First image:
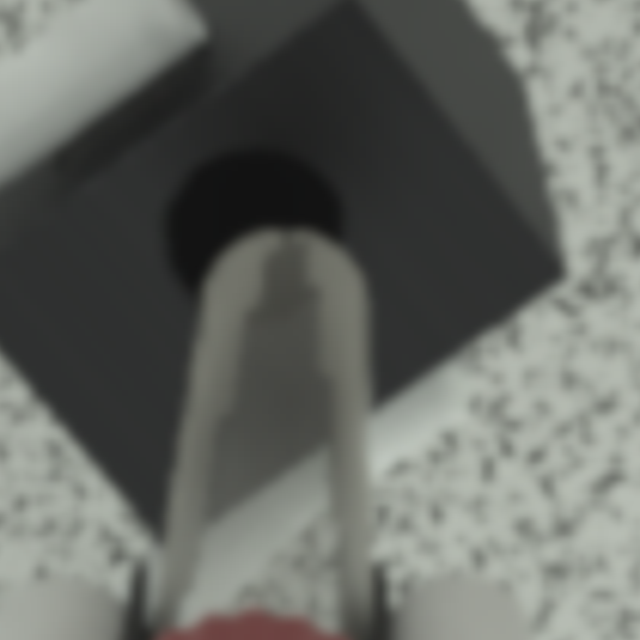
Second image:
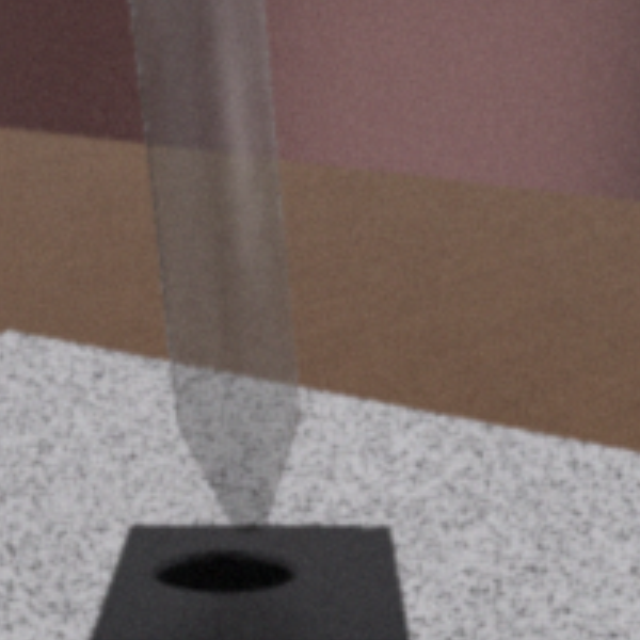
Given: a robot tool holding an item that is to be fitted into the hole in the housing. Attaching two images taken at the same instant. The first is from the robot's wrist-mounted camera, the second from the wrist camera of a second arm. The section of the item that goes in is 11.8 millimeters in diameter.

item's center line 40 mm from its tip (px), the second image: (206, 96)
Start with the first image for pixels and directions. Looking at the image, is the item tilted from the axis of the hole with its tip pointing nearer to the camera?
no
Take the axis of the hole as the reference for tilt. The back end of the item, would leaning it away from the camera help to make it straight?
Yes
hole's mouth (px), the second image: (225, 571)
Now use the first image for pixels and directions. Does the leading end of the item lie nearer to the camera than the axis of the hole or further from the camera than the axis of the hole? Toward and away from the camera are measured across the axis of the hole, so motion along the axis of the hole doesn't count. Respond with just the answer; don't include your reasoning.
further
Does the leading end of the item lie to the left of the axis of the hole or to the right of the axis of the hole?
right
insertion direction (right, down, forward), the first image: [0.01, -0.45, 0.89]
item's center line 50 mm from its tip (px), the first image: (271, 492)
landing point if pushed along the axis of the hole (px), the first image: (288, 253)
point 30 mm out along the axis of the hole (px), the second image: (221, 255)
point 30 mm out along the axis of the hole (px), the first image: (252, 396)
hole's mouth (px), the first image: (254, 239)
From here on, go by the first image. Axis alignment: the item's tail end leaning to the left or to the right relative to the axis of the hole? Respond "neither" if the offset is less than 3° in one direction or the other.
neither
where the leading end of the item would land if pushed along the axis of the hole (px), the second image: (250, 567)
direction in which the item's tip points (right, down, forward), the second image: [0.09, 0.95, 0.30]
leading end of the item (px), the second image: (249, 528)
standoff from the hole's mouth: 3.9 mm
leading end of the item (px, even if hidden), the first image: (288, 271)
